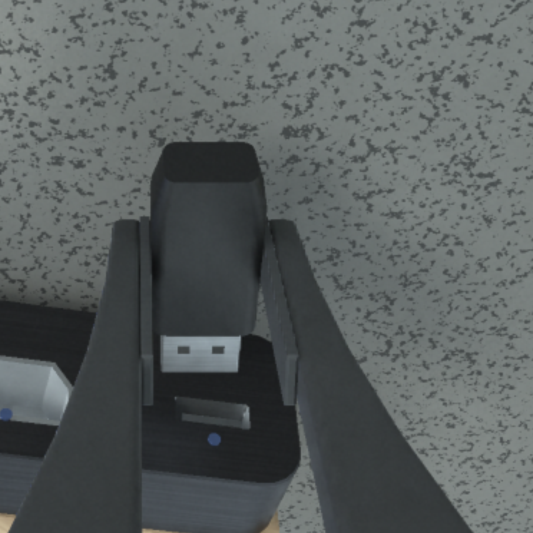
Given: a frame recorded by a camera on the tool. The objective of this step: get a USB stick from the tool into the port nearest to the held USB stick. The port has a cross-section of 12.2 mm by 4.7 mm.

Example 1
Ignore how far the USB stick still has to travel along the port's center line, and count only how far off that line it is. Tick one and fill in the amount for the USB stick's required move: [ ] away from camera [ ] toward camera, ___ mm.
Toward camera, 2 mm

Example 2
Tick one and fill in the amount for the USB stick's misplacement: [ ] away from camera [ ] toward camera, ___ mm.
Away from camera, 2 mm

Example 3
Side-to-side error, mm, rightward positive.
-5 mm

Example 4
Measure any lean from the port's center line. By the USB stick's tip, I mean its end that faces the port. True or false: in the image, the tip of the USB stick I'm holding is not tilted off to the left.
True

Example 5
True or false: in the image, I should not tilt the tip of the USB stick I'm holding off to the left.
False

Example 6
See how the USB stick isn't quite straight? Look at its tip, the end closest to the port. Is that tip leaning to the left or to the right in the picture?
Right
